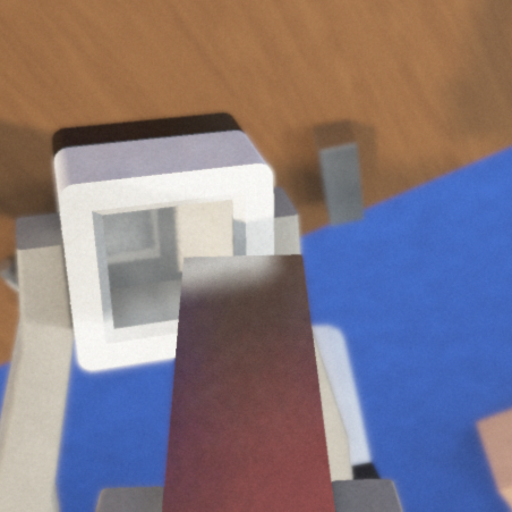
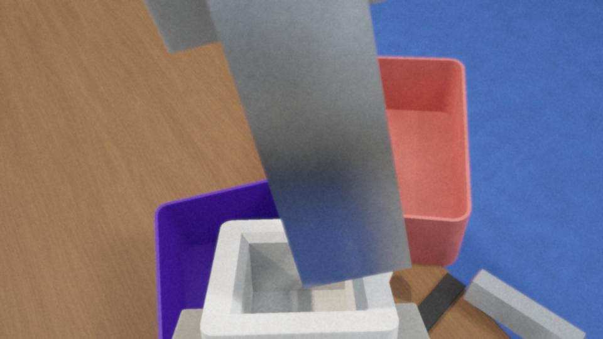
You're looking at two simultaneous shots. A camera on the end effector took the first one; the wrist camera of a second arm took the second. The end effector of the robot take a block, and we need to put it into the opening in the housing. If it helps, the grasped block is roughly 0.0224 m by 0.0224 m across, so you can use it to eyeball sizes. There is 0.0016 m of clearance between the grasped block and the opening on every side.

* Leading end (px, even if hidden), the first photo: (244, 302)
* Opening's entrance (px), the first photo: (174, 269)
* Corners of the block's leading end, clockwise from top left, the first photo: (187, 257), (299, 255), (298, 344), (192, 347)
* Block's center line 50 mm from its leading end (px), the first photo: (248, 502)
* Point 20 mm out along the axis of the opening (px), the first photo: (192, 321)
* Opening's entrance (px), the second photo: (298, 267)
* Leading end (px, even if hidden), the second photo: (351, 243)
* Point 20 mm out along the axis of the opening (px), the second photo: (296, 195)
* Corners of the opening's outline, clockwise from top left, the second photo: (248, 236), (346, 234), (358, 304), (239, 307)
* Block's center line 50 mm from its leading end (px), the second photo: (298, 28)
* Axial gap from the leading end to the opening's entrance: 10 mm
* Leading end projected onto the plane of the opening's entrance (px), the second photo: (350, 277)
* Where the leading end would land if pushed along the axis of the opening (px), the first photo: (233, 279)
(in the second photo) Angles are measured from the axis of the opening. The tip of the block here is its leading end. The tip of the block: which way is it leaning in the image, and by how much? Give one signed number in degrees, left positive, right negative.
-12.4°
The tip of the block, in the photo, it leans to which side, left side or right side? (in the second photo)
right
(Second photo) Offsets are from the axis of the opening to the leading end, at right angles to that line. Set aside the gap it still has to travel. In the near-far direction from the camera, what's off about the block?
It's too near the camera.
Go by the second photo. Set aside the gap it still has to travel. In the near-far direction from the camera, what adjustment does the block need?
Move it farther from the camera.
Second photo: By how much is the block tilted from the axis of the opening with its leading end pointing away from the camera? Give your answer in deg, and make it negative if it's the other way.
5.8
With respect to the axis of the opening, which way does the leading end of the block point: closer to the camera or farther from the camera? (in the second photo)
Farther
